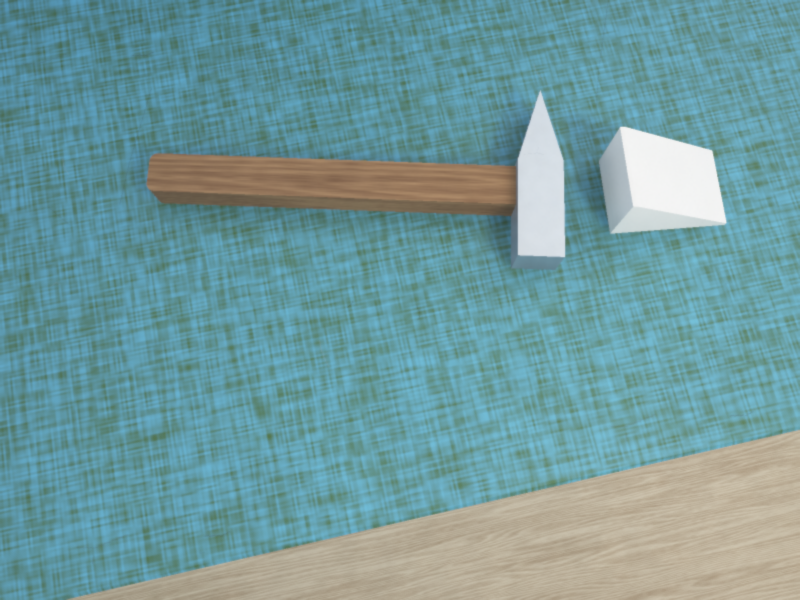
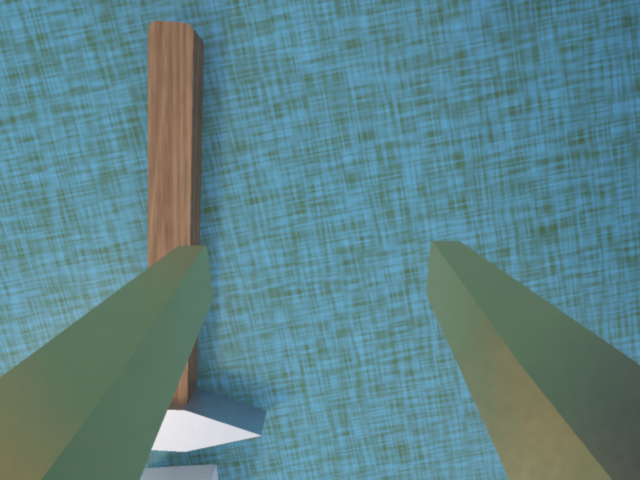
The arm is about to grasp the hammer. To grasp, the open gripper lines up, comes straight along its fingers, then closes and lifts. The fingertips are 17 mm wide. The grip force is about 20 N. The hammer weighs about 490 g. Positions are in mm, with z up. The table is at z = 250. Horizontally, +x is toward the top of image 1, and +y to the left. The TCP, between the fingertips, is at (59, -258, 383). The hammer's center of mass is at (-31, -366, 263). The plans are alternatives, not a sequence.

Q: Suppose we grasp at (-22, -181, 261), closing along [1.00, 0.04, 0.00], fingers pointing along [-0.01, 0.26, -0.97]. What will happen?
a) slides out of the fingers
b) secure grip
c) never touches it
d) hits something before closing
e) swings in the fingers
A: e

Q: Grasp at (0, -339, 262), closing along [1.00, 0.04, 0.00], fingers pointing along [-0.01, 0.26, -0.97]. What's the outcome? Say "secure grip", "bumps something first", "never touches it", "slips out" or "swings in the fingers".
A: bumps something first

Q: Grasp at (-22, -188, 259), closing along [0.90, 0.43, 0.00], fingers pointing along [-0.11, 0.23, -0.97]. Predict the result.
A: It swings in the fingers, since they grip too far from its center of mass.

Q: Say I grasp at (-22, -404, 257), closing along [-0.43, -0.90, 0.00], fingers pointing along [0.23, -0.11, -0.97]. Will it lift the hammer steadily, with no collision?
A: No.

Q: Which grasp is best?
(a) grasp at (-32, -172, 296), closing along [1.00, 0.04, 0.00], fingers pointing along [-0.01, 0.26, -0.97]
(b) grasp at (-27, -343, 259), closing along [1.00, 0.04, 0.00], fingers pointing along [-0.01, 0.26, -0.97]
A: (b)

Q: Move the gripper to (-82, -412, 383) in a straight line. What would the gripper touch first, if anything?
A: Nothing

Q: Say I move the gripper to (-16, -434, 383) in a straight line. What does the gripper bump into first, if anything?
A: Nothing

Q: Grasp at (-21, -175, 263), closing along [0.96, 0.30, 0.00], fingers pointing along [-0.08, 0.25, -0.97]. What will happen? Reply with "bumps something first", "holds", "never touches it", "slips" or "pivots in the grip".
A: pivots in the grip

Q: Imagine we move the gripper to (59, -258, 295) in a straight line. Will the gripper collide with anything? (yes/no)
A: no
